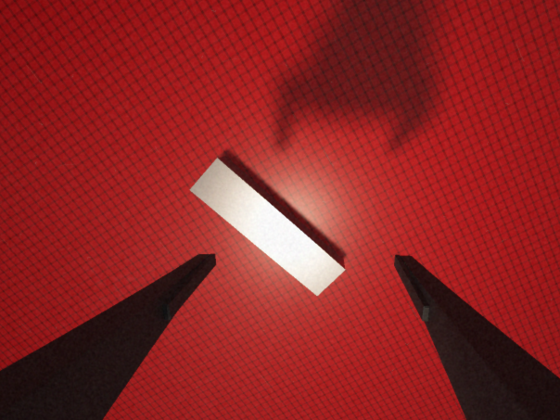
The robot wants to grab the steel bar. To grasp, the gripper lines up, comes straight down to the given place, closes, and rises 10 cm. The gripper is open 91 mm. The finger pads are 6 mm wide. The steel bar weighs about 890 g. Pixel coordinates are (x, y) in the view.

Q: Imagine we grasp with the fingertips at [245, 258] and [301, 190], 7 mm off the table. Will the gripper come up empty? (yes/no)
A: no
